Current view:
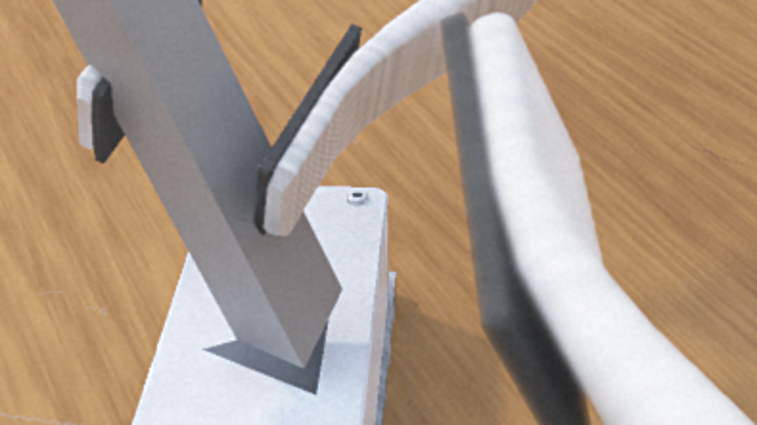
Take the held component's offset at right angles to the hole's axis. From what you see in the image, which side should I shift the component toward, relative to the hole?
The left
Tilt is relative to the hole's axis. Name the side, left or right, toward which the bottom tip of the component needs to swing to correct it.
left
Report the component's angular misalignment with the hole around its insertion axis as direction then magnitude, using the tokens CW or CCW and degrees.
CW 15
